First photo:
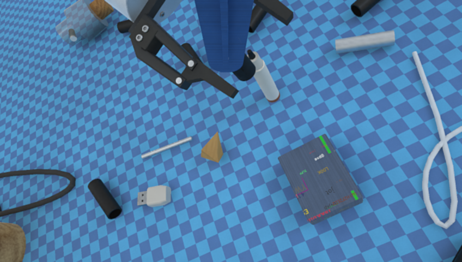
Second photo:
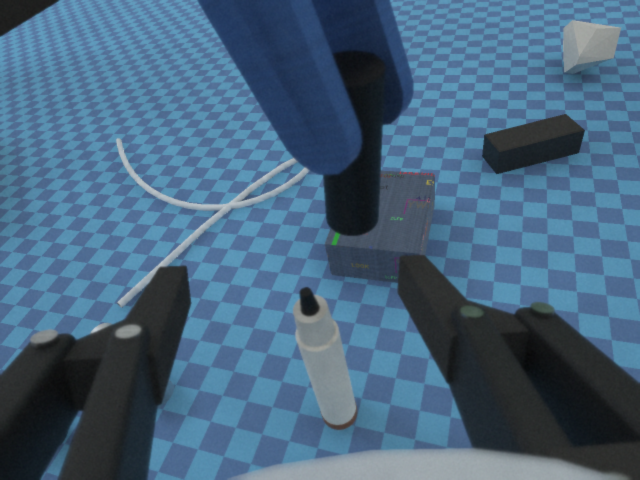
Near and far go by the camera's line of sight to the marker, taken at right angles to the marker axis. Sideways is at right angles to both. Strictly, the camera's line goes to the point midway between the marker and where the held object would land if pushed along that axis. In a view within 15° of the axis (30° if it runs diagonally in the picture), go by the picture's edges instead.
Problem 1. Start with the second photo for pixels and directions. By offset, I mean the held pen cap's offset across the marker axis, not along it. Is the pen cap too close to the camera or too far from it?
Too far
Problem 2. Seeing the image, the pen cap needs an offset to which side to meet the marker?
The left
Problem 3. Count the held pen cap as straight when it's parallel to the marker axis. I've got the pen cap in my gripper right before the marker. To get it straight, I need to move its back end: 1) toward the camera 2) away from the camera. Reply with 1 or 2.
2
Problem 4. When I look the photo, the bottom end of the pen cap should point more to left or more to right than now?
right
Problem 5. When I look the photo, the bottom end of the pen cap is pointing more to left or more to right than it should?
left
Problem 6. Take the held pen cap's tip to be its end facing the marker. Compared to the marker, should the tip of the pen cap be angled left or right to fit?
Right.
